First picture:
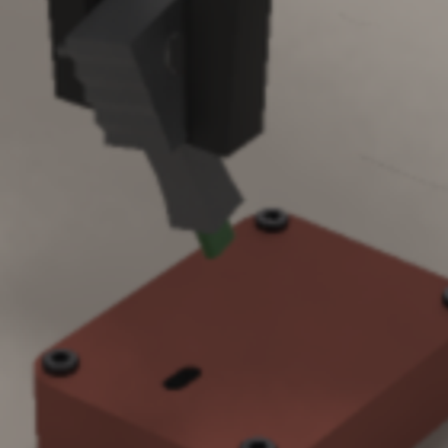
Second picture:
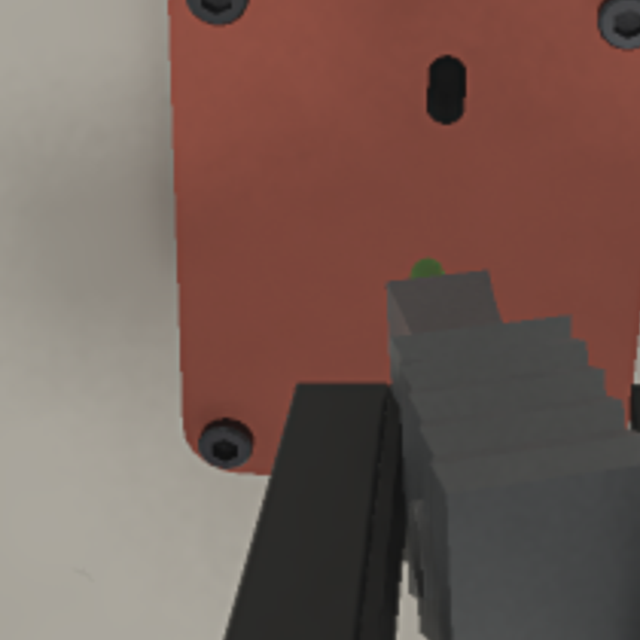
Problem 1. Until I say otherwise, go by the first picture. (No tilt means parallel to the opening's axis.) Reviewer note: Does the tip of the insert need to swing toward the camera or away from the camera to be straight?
The tip needs to swing 3° toward the camera.
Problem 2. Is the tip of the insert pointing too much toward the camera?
No
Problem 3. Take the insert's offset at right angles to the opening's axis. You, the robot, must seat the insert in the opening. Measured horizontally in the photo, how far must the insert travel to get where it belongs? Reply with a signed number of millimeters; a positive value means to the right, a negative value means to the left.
-7 mm
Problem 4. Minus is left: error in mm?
7 mm
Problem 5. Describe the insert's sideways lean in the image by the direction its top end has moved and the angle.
Left, 18°
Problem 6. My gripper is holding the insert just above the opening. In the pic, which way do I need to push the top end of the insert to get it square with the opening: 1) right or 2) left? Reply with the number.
1
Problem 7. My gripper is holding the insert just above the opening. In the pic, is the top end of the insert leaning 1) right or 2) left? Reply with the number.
2
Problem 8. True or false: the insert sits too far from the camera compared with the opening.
True
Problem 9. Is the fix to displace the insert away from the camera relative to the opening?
No
